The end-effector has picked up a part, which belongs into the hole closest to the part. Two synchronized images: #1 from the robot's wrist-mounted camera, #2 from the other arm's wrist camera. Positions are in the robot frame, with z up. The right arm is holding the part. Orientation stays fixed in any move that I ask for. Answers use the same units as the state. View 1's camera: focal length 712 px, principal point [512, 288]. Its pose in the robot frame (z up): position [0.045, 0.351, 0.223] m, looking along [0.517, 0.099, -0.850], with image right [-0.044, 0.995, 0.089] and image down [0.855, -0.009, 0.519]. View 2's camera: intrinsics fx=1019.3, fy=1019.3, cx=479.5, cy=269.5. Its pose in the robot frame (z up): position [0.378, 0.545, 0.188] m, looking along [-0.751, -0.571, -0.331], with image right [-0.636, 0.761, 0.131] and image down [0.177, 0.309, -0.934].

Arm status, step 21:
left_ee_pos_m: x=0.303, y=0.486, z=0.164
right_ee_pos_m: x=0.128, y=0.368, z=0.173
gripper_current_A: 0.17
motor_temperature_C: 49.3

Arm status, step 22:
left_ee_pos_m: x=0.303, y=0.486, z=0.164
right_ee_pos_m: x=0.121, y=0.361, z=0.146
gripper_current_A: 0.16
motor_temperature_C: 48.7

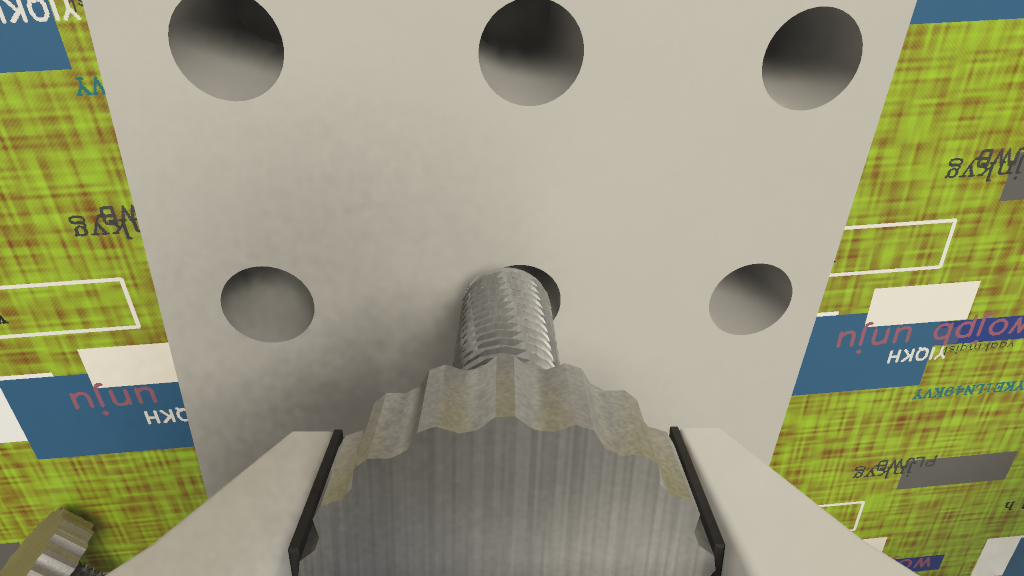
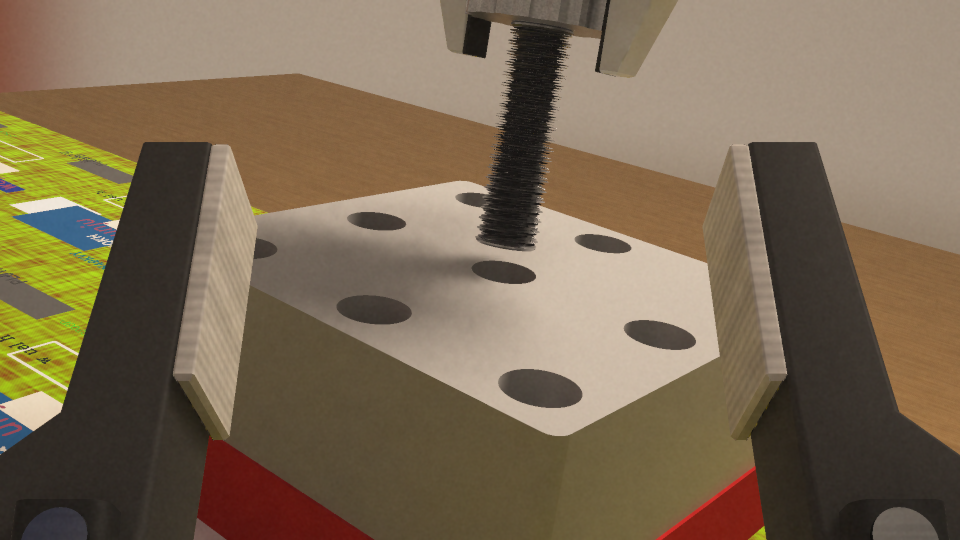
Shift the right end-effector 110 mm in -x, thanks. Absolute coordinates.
x=0.011, y=0.361, z=0.146
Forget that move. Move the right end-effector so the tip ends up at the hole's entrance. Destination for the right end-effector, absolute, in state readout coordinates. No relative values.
x=0.125, y=0.364, z=0.139
